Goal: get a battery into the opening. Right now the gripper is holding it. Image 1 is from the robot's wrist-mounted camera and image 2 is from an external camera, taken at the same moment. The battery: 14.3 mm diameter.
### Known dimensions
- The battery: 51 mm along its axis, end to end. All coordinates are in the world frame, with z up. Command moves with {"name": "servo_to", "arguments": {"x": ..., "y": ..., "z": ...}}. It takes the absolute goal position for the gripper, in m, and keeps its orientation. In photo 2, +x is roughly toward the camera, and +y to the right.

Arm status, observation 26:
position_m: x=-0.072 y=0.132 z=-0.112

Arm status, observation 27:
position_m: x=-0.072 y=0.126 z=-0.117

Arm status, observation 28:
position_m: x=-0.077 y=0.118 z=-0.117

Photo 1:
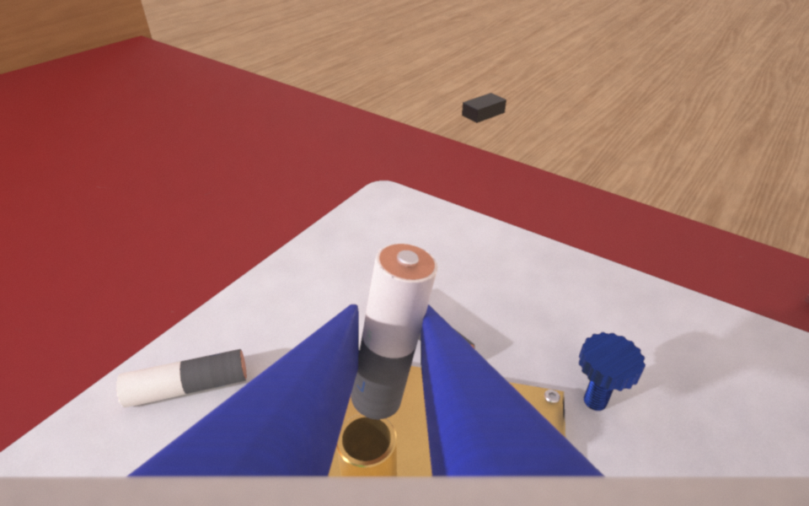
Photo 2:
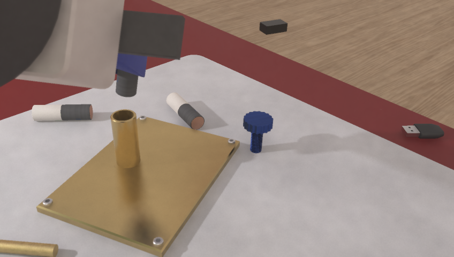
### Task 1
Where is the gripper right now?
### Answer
x=-0.077 y=0.118 z=-0.117
